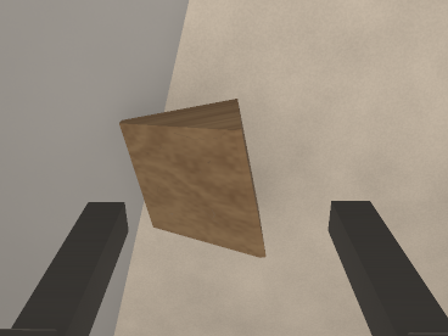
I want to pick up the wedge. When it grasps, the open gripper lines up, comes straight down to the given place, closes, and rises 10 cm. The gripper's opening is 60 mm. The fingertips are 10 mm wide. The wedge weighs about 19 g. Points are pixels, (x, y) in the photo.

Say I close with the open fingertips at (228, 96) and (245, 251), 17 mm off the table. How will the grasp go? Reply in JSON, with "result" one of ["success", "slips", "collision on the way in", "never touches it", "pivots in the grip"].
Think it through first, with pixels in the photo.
Way in: clear.
The fingers overlap it by 10 mm from their tips.
Width at the pads: 46 mm
Once gripped, the pads press on it head-on.
Weight: about 19 g
Center of mass: (206, 175), 12 mm horizontally from the middle of where it's gripped
The pads can hold that.
Answer: {"result": "success"}
